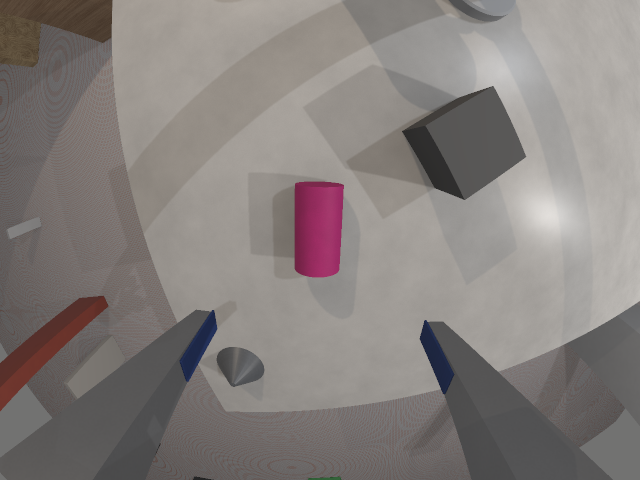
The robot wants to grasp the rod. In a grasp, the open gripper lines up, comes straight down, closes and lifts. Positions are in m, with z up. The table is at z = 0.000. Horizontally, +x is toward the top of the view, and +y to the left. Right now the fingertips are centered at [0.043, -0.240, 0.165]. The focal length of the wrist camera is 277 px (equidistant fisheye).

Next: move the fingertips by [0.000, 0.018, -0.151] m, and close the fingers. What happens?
It's held firmly, and lifts cleanly.

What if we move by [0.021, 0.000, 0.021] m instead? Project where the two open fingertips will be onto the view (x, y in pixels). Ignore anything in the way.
[182, 299] and [452, 312]

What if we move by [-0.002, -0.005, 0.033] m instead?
[198, 384] and [461, 392]

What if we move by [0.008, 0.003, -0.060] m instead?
[246, 249] and [388, 256]

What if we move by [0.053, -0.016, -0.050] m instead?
[271, 171] and [433, 181]

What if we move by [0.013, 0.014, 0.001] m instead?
[179, 289] and [393, 303]

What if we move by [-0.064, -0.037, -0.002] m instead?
[309, 417] and [456, 409]

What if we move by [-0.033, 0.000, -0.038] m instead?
[248, 329] and [392, 336]

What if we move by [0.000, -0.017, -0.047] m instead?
[275, 273] and [425, 278]
